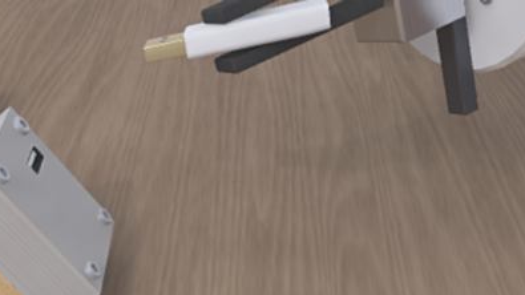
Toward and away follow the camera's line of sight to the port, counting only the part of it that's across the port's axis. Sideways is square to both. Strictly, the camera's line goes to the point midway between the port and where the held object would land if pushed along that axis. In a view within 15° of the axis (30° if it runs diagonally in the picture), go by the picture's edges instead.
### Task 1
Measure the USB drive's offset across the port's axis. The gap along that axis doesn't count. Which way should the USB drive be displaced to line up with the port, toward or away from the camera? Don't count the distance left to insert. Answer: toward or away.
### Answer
toward

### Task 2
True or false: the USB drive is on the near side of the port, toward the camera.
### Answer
False

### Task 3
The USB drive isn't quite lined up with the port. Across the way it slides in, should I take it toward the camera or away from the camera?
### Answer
toward

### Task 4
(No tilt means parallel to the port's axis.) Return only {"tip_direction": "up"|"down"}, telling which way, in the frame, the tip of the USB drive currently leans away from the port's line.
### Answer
{"tip_direction": "up"}

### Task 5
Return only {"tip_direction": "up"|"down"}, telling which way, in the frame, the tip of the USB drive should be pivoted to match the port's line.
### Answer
{"tip_direction": "down"}

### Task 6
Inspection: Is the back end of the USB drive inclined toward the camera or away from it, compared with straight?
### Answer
The back end is inclined 7° away from the camera.

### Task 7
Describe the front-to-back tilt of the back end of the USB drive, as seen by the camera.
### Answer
Leaning away from the camera

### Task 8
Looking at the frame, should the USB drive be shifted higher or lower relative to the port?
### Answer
Lower

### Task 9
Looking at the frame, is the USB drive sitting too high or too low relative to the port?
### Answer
Too high

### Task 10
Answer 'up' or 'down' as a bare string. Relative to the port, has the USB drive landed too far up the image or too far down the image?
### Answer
up
